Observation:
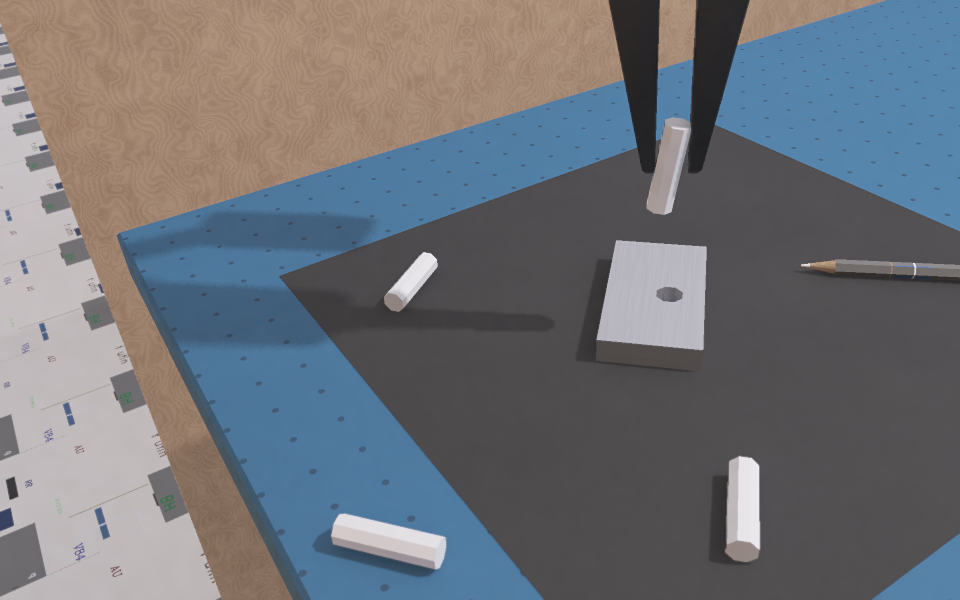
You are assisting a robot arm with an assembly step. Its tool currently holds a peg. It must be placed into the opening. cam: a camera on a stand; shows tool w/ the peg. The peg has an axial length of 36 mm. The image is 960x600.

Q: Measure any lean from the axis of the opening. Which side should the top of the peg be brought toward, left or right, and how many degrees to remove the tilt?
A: Left, 7.6°

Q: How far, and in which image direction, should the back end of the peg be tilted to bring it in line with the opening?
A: 7.6° to the left

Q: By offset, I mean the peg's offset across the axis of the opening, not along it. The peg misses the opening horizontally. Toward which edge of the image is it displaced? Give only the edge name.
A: left

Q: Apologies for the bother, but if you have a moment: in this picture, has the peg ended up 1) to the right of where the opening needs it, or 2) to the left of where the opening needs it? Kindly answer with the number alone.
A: 2

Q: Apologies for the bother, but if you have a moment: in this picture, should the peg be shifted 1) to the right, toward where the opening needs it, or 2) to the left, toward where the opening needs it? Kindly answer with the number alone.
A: 1

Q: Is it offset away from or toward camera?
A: Toward

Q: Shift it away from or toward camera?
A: Away
